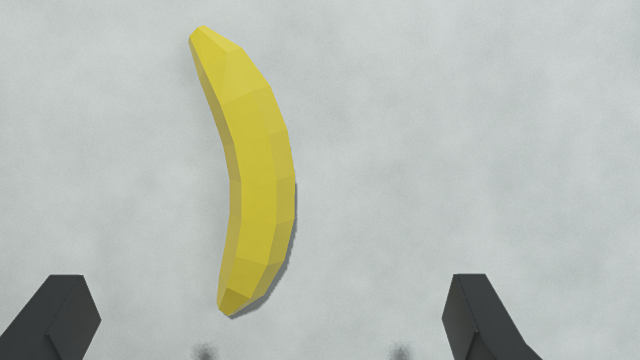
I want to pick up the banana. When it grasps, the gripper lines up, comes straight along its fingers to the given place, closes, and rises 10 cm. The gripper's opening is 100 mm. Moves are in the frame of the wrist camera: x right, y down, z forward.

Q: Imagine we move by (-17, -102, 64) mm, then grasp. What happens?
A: The fingers miss it, and close on air.

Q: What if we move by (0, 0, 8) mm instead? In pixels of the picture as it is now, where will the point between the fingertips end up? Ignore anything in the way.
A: (275, 289)

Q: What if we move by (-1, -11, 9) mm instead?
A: (272, 254)
